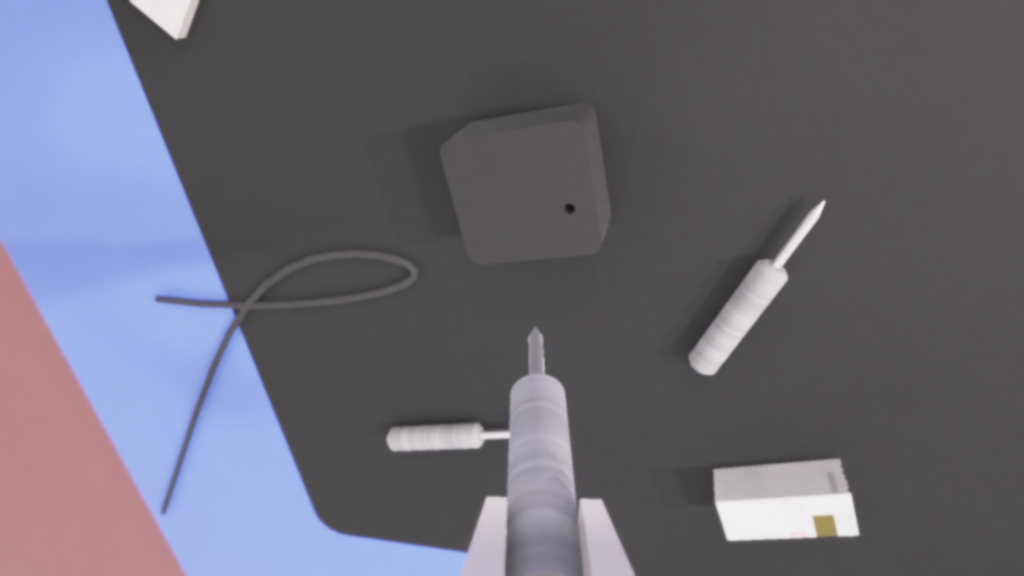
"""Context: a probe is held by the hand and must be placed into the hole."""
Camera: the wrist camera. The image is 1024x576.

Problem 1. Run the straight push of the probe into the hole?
No. Swing the probe's rear end 12° left and 7° farther from the camera, pivoting on its tip. Shift the probe 4.9 mm left and 11.6 mm closer to the camera. Then slide it straight in.
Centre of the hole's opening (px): (569, 209)
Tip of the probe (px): (535, 327)
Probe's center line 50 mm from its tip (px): (539, 459)
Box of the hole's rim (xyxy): [563, 203, 575, 214]
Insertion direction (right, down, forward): [0.25, -0.48, 0.84]
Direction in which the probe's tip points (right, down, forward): [0.02, -0.45, 0.89]
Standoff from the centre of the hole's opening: 56.1 mm
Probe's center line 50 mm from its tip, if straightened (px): (480, 461)
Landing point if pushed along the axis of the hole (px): (570, 242)
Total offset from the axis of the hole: 12.6 mm
